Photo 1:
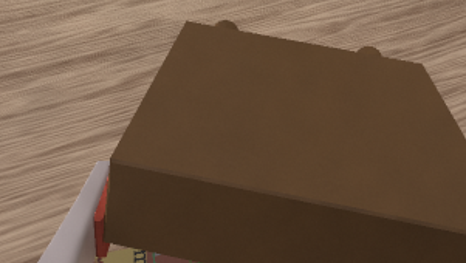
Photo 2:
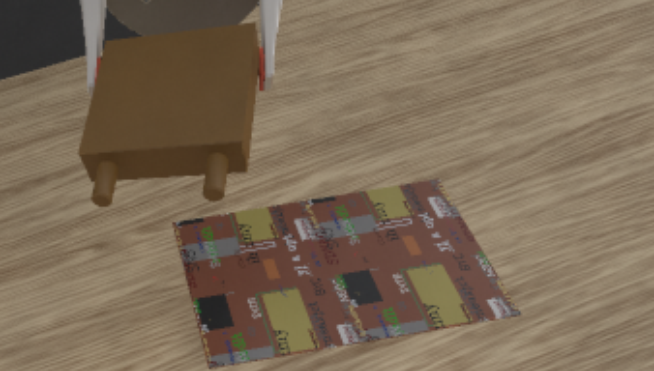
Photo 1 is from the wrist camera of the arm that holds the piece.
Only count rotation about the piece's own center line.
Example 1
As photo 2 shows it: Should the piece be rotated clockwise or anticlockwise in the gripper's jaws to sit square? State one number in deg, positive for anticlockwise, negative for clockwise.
-9
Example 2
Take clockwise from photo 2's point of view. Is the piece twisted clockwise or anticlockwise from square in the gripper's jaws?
Anticlockwise
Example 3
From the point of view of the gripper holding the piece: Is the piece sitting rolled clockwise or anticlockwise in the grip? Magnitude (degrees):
9° clockwise
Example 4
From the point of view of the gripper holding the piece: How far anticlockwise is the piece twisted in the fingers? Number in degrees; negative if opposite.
-9
